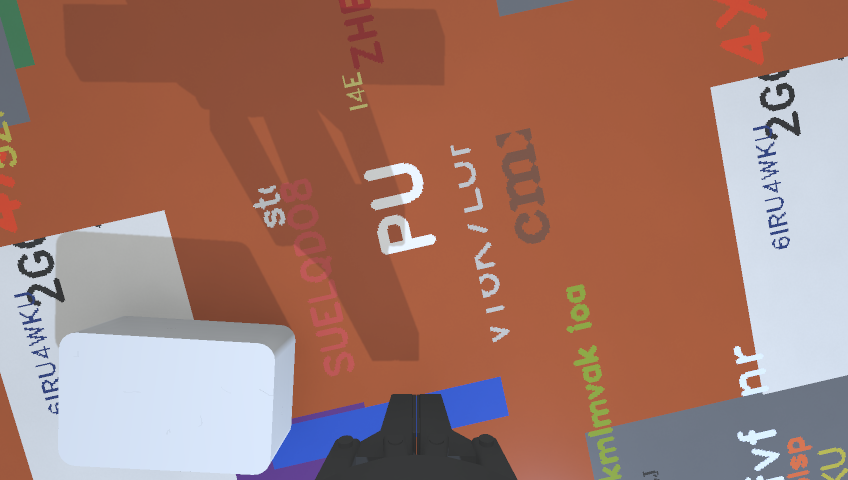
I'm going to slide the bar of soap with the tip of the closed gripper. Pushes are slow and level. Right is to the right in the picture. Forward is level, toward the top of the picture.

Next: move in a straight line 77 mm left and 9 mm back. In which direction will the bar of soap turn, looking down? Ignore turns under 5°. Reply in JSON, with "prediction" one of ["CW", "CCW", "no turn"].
{"prediction": "CW"}
